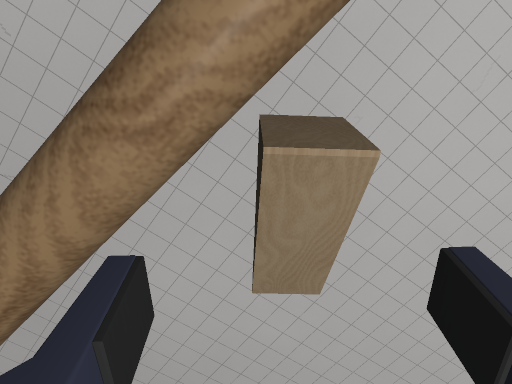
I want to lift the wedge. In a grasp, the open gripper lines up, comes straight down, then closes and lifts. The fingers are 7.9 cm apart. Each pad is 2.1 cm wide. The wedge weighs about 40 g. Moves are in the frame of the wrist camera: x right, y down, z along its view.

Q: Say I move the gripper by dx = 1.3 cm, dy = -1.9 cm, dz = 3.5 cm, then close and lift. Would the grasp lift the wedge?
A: Yes.

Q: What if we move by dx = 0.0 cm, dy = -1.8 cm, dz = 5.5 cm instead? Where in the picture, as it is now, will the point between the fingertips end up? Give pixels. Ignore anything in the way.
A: [278, 209]

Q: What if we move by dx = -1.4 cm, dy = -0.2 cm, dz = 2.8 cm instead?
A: [243, 256]

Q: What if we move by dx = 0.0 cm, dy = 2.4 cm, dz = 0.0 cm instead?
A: [291, 368]

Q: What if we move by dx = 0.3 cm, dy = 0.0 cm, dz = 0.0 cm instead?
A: [303, 284]
